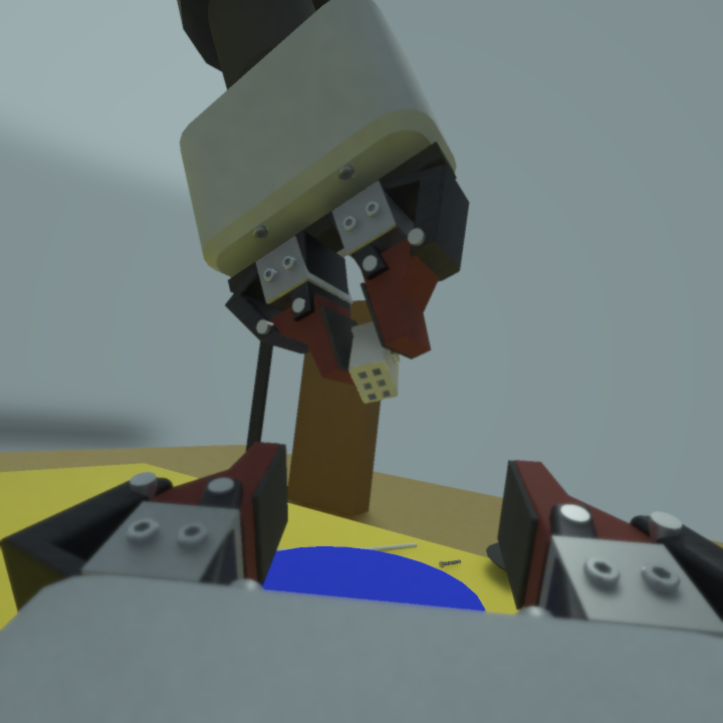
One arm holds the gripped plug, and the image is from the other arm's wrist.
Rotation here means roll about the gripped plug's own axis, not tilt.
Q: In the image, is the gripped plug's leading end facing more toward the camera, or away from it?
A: Toward

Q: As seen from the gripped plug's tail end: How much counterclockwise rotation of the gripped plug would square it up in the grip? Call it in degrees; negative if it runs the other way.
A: -15
